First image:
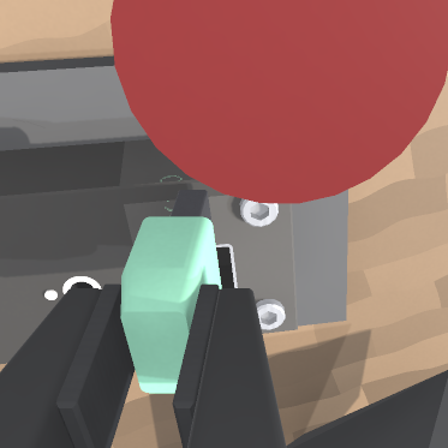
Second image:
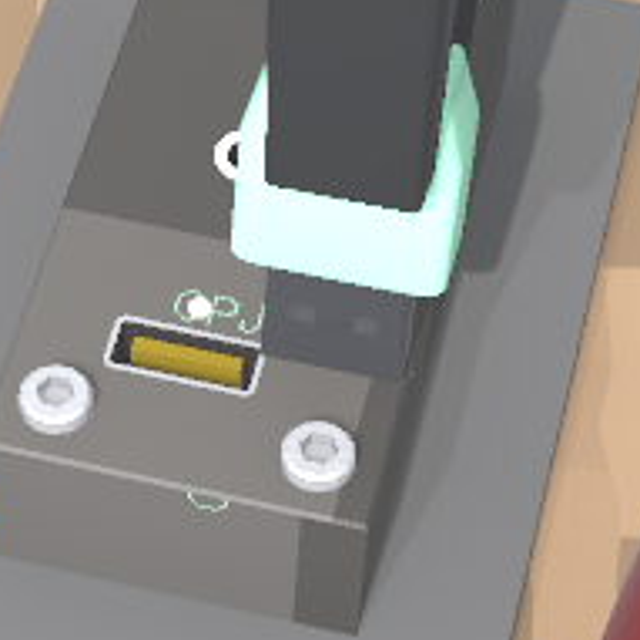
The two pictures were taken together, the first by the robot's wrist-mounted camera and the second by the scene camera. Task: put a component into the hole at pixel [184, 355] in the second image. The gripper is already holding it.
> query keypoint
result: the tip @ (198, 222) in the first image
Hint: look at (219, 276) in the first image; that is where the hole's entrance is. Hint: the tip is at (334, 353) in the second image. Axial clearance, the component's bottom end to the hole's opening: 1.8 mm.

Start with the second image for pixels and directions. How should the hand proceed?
Tilt the component's rear end 10 degrees closer to the camera, pivoting on its tip. Move the component 13 mm left. Then guide it straight in.
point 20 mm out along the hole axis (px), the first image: (226, 353)
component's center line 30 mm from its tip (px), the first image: (163, 349)
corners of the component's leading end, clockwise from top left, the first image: (178, 189), (207, 189), (216, 253), (189, 253)
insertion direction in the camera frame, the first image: [-0.17, -0.66, 0.73]
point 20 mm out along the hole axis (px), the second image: (189, 201)
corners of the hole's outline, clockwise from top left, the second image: (122, 319), (261, 349), (248, 391), (108, 361)
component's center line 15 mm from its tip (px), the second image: (349, 215)
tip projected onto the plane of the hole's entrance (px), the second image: (333, 367)
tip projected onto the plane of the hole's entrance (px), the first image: (198, 216)

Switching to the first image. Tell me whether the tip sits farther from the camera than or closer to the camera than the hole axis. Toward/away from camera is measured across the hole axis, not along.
closer

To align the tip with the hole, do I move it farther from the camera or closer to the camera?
farther

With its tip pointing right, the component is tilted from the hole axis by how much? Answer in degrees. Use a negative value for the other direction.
10

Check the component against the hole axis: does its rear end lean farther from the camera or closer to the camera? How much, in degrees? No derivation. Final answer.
farther, 1 degree
